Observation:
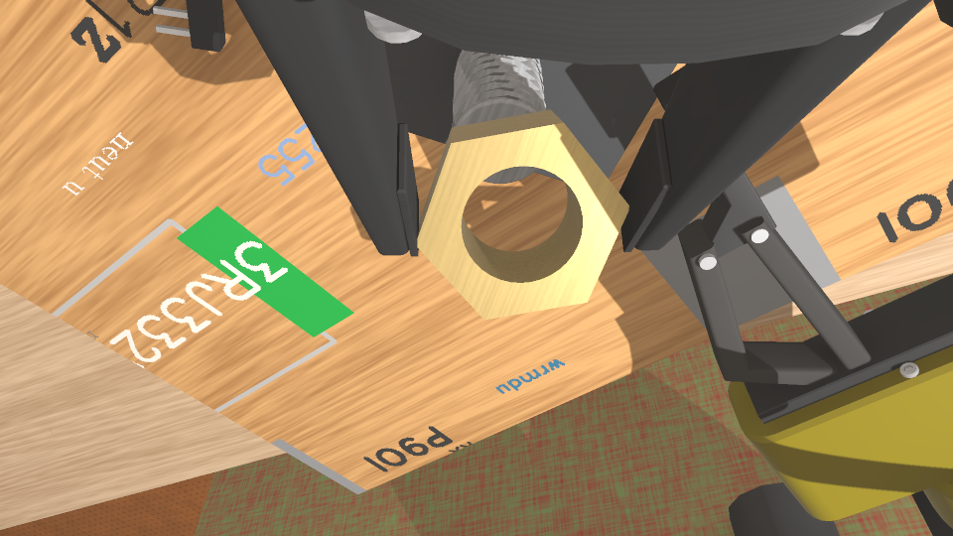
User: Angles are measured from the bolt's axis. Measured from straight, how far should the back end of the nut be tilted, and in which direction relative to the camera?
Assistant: 21.6°, away from the camera
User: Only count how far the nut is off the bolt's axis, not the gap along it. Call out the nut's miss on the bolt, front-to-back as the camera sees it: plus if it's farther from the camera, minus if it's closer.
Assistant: +8.9 mm
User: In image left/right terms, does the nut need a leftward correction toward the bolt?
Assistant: Yes
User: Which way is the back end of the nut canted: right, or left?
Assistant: It's canted right.
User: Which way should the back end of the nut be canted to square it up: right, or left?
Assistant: It should be canted left.
